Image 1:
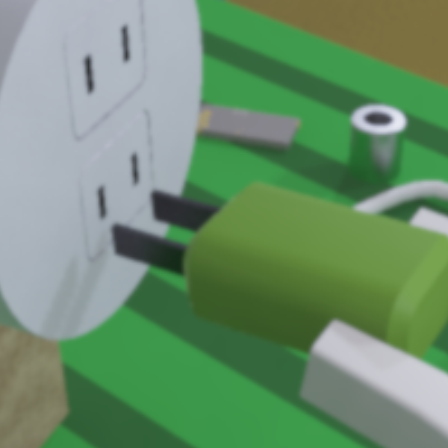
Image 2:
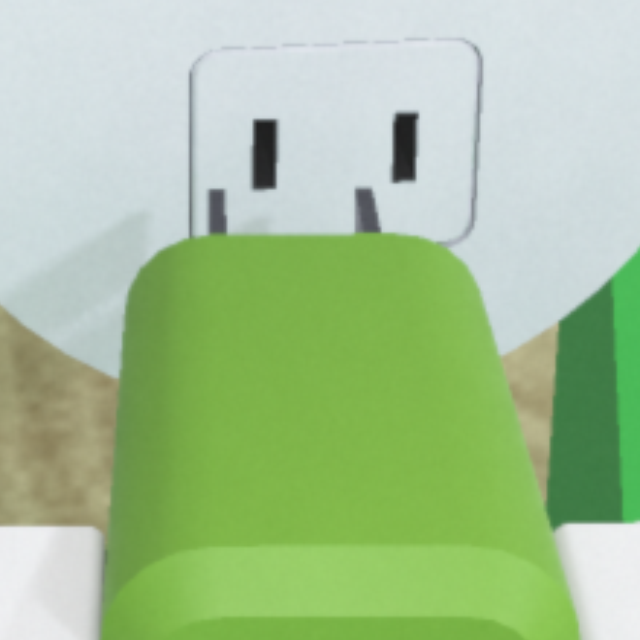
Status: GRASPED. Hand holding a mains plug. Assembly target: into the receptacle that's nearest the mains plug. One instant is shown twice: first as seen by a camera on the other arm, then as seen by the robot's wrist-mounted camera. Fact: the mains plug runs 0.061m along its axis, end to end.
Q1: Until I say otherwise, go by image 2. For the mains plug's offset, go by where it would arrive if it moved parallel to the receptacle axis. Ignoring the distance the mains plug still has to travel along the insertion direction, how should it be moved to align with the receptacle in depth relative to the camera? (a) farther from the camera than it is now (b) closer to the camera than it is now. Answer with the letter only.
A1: b
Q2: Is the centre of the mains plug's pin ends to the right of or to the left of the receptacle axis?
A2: left
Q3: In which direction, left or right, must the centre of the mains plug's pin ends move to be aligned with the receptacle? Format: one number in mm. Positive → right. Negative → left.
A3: +5.7
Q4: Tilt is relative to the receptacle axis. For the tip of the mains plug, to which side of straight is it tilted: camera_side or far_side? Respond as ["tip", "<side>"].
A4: ["tip", "far_side"]
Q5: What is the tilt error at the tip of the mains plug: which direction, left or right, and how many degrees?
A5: Right, 5°
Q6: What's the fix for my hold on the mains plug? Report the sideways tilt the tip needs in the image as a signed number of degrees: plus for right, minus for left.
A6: -5°
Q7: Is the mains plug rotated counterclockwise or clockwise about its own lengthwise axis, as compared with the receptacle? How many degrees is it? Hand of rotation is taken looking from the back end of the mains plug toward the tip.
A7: 0 deg
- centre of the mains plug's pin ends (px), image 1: (133, 220)
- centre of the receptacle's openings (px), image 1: (118, 185)
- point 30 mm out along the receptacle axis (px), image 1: (263, 223)
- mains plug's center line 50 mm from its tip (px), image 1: (375, 293)
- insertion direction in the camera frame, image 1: [-0.93, -0.26, 0.26]
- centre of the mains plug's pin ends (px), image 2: (289, 219)
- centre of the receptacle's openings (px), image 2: (335, 151)
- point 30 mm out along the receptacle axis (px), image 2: (406, 341)
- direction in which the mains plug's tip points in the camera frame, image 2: [0.01, -0.27, 0.96]
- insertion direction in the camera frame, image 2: [-0.09, -0.32, 0.94]
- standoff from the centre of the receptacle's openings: 5.5 mm
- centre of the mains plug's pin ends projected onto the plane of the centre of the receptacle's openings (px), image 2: (280, 188)
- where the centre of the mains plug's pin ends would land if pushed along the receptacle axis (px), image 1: (107, 213)
